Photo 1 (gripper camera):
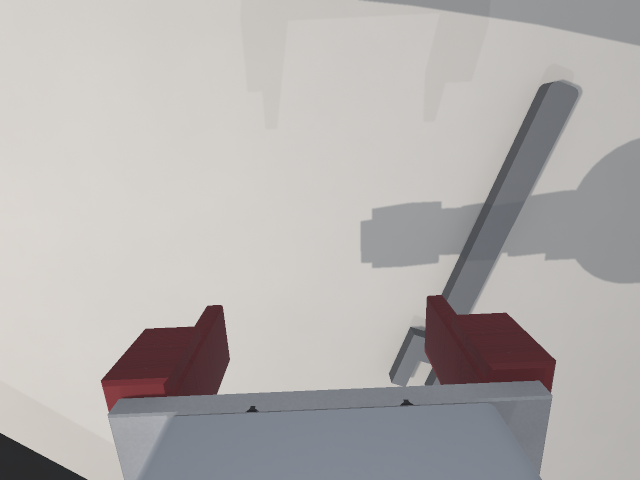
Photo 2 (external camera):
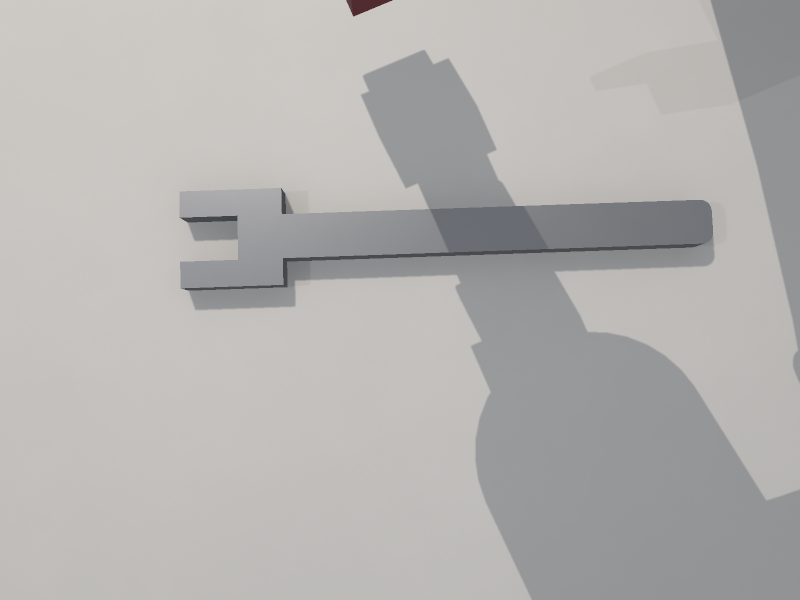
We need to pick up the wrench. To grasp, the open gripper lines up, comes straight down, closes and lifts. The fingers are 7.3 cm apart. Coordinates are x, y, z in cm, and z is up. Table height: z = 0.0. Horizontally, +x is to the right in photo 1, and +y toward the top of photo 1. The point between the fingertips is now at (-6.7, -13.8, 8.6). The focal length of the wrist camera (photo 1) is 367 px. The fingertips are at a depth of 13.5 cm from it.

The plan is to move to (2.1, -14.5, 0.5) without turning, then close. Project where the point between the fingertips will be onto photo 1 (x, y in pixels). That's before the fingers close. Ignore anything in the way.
(473, 267)

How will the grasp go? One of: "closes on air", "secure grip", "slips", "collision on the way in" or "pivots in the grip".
secure grip

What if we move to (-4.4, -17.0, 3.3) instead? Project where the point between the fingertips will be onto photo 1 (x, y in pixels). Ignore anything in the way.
(366, 331)

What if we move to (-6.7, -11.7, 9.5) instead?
(327, 287)

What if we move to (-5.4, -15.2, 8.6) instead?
(360, 361)

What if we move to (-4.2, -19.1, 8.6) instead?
(388, 446)

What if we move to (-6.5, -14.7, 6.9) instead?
(329, 328)

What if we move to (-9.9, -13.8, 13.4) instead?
(198, 435)

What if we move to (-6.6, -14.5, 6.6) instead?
(327, 320)

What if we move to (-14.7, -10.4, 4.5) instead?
(143, 215)
